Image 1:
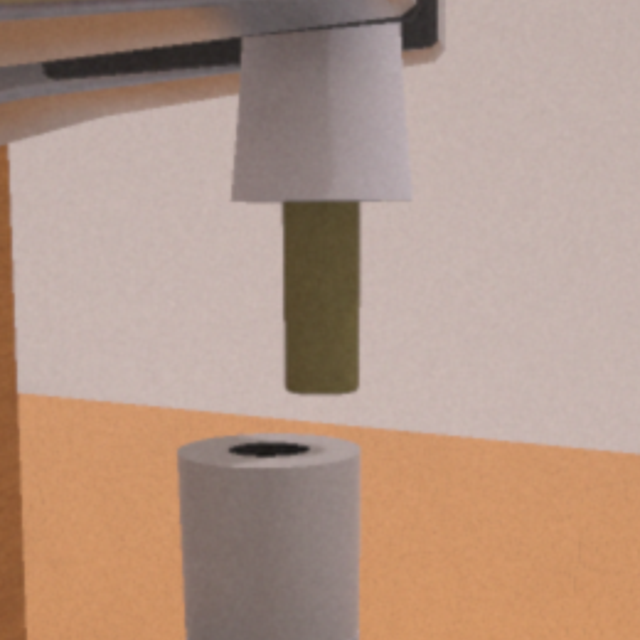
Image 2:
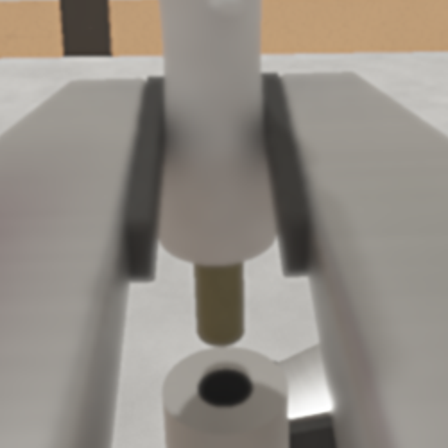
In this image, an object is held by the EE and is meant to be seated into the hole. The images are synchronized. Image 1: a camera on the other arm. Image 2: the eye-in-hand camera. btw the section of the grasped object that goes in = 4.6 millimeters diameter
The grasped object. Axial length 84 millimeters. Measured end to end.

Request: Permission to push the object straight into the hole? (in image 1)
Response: Not yet. Shift the object 3.3 mm left. Then guide it straight in.
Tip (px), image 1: (321, 390)
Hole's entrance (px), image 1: (269, 449)
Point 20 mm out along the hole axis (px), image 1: (262, 94)
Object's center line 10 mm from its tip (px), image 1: (321, 214)
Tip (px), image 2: (220, 331)
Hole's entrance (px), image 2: (225, 387)
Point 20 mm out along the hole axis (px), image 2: (219, 194)
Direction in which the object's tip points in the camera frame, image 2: [0.02, 0.93, 0.37]
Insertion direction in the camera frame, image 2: [0.02, 0.93, 0.37]
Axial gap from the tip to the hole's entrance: 3.7 mm
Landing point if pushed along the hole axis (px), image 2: (221, 363)
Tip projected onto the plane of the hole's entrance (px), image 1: (321, 450)
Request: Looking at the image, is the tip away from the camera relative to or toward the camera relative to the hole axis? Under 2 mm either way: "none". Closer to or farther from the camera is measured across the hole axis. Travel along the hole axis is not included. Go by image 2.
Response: Away
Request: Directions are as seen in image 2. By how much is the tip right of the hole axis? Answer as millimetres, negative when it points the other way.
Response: -0.3
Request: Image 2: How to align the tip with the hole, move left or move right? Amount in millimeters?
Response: 0.3 mm right
